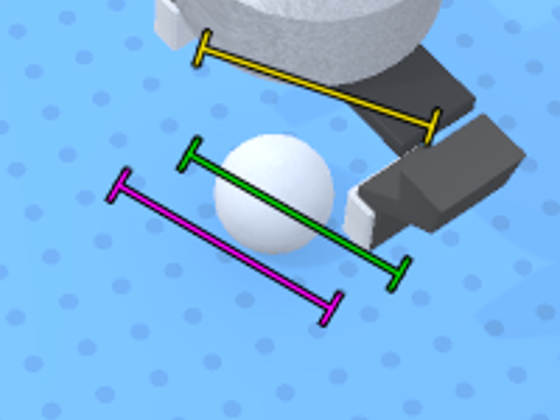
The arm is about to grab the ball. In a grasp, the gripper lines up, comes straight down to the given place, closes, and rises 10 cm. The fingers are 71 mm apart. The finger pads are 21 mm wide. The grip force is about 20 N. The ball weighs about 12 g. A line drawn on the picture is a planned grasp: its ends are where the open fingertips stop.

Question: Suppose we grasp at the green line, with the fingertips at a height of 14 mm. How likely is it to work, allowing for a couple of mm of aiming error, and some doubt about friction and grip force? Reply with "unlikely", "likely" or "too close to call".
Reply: likely
